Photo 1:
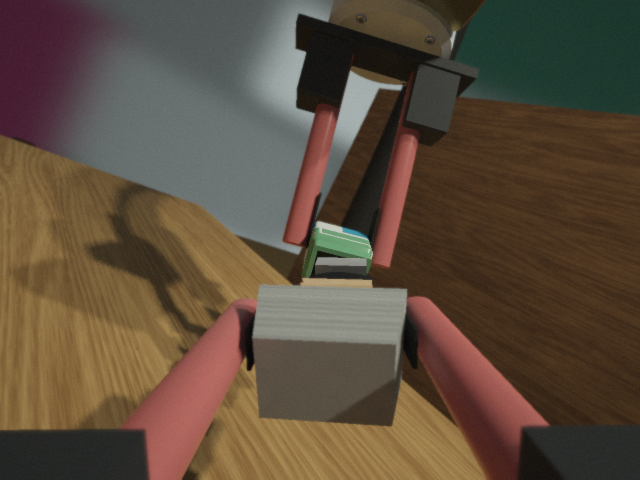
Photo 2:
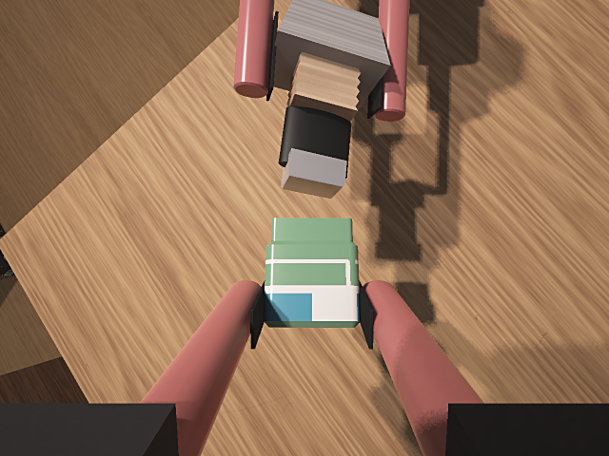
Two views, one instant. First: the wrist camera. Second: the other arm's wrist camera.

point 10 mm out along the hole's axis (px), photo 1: (337, 282)
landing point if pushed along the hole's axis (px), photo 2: (311, 221)
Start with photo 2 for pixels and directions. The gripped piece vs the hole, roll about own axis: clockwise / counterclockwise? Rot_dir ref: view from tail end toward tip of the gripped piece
counterclockwise
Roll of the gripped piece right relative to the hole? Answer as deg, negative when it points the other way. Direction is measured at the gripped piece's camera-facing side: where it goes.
16
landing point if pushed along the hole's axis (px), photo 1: (341, 261)
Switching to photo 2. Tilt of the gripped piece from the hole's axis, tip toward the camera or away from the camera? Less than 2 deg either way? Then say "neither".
neither
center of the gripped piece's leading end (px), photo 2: (311, 187)
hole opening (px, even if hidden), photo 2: (311, 226)
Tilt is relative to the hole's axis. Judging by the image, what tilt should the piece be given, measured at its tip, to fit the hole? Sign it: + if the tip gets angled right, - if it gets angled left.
6°
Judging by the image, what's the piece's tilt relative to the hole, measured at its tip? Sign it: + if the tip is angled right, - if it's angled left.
-6°
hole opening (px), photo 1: (337, 272)
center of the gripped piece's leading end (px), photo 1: (342, 272)
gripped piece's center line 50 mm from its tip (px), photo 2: (325, 65)
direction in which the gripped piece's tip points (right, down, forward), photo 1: [0.10, -0.30, 0.95]
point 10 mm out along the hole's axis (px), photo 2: (311, 200)
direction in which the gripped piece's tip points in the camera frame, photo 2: [-0.10, 0.96, -0.26]
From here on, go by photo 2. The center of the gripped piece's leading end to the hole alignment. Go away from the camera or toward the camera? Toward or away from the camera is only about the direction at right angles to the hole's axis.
away
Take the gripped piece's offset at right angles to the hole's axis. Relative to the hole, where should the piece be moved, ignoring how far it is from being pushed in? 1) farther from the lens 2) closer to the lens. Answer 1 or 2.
1
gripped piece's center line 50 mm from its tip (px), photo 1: (330, 340)
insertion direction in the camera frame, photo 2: [0.00, 0.96, -0.27]
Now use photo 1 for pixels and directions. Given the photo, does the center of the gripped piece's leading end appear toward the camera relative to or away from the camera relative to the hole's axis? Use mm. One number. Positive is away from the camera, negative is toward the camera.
-5
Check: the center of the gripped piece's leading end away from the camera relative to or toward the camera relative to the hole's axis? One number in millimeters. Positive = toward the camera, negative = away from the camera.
5
